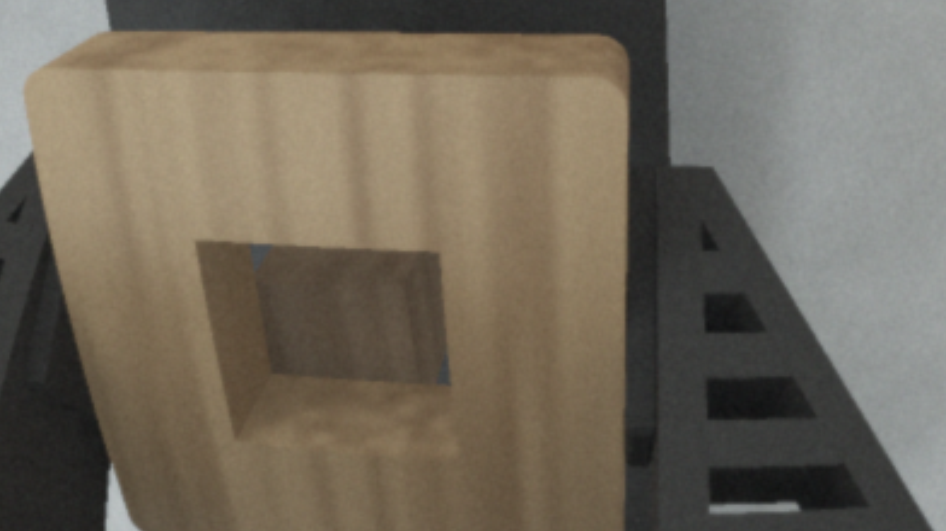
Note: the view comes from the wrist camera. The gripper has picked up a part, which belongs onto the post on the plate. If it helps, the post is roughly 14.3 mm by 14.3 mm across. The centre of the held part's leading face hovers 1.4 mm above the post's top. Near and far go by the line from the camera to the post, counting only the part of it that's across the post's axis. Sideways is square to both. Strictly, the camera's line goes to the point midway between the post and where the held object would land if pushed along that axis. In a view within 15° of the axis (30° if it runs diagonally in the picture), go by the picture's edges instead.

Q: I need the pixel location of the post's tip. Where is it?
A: (337, 354)
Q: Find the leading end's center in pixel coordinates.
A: (359, 289)
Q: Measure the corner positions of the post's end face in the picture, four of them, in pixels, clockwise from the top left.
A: (247, 283), (403, 285), (426, 420), (278, 415)
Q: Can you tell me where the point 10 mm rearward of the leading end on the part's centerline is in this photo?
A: (328, 354)
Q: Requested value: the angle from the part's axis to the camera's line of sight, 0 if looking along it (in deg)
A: 34
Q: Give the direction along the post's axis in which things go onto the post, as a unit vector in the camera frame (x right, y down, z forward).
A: [-0.01, -0.31, 0.95]
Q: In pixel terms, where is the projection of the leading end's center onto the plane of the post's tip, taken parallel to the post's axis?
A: (363, 281)
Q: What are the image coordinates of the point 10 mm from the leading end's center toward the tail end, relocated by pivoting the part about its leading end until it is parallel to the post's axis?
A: (329, 355)
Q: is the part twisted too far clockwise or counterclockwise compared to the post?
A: clockwise
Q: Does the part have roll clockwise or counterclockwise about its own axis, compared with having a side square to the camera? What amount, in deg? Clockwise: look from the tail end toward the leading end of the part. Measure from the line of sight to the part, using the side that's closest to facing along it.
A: 28 degrees counterclockwise
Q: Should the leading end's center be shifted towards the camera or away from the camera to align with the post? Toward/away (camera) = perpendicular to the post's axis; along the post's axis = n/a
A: away
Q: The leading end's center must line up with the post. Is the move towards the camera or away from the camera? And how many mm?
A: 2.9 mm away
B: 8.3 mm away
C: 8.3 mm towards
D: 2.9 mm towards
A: B
